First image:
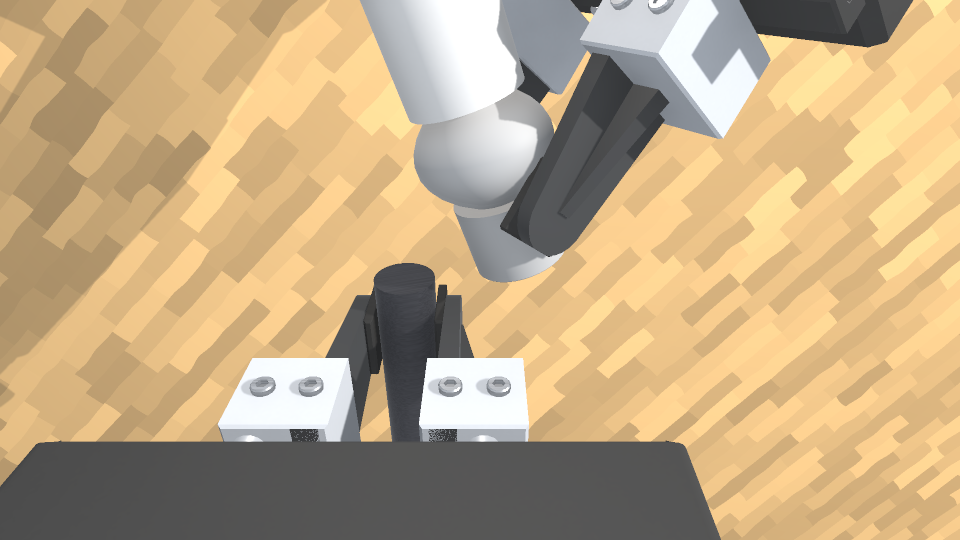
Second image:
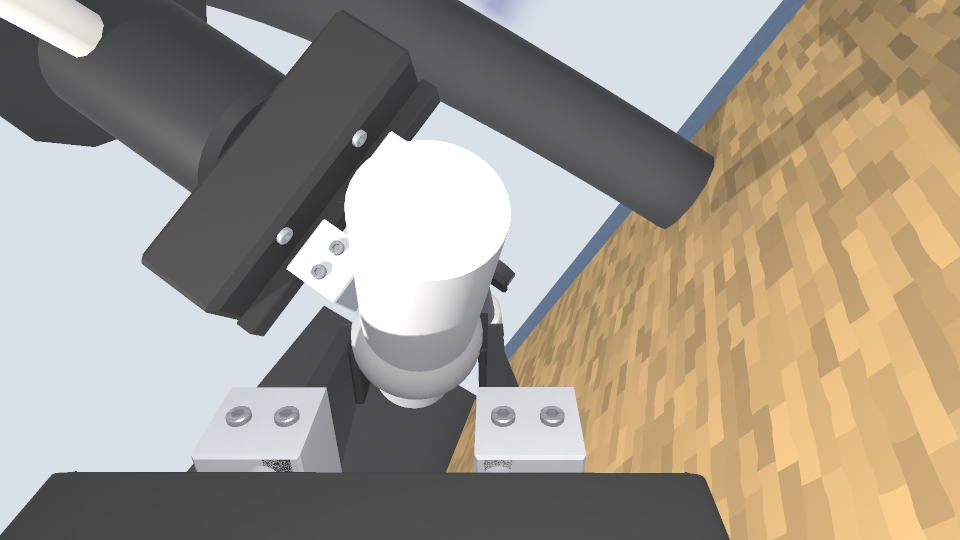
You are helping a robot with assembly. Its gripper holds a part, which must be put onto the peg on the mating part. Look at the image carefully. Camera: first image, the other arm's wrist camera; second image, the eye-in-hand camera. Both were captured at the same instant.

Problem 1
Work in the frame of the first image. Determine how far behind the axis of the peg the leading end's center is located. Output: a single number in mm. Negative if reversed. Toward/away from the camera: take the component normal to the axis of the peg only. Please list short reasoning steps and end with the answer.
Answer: Leading end at (521, 255), peg at (404, 278)
Gap along the axis ≈ 3.8 mm
Pushed straight on, it lands at (521, 270)
Its miss has a component of 4.7 px away from the viewer
Scale that way ≈ 2.37 px/mm
Offset = 4.7 / 2.37 = 2.0 mm
=> +2.0
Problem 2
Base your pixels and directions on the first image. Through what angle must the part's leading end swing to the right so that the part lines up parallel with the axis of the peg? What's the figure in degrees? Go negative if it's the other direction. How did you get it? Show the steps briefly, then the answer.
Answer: Leading end at (521, 255)
50 mm back along its center line: (438, 19)
If it were straight, that would be at (531, 1)
The difference has a component of 92.8 px to the left
At about 5.78 px/mm, that's 92.8 / 5.78 = 16.1 mm
Its tail end leans asin(16.1 / 50) = 19° that way, so its leading end points to the right
=> -19
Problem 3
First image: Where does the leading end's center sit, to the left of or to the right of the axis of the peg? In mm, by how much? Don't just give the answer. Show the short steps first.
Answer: Leading end at (521, 255), peg at (404, 278)
Gap along the axis ≈ 3.8 mm
Pushed straight on, it lands at (521, 270)
Its miss has a component of 116.8 px to the right
Scale that way ≈ 4.6 px/mm
Offset = 116.8 / 4.6 = 25.4 mm
=> Right, 25.4 mm
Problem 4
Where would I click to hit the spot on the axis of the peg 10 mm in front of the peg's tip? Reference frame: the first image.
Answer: (400, 236)
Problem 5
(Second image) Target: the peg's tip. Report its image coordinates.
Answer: (463, 283)
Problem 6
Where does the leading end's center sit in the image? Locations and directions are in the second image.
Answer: (414, 369)
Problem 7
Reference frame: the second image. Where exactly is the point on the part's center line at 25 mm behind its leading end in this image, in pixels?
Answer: (417, 335)
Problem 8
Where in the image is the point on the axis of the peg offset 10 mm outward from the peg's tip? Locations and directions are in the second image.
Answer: (460, 277)
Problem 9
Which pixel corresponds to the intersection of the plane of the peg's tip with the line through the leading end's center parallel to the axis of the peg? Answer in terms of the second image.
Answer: (416, 369)
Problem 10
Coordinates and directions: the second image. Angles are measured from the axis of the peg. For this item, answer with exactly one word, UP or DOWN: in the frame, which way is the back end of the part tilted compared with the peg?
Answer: UP
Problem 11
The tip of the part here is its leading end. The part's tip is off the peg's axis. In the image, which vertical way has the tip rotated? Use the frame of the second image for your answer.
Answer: Down
